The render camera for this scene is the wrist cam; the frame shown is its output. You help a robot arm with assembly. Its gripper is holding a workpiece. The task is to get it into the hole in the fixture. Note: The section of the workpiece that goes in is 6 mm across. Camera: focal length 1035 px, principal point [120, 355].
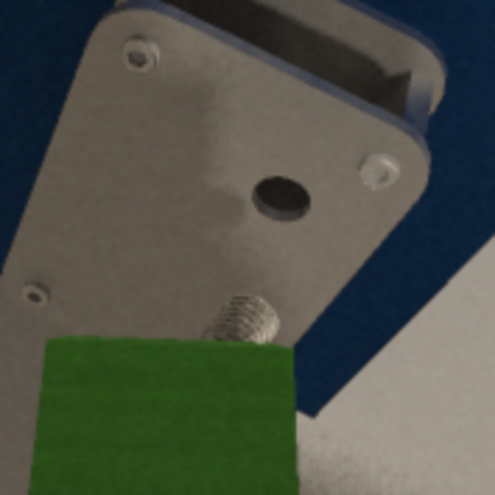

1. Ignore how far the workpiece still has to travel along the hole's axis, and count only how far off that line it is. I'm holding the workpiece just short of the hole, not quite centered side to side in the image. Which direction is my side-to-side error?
Rightward.
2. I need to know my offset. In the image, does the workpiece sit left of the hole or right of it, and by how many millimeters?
Right of it, 0.7 mm
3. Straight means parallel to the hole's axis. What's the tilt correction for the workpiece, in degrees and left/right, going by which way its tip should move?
16° left
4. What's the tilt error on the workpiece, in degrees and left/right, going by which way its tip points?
16° right
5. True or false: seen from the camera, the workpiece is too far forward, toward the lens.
True
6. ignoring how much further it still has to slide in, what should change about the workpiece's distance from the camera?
make it farther
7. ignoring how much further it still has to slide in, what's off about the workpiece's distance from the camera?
it's too close
